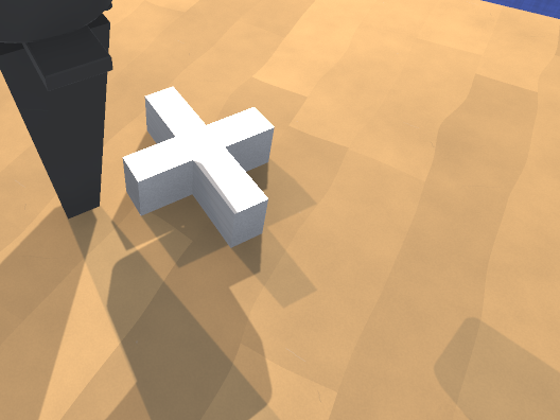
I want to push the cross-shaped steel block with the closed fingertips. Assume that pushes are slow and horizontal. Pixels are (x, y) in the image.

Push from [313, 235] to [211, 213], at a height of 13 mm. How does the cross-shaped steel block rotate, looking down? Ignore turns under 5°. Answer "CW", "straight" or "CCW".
CW
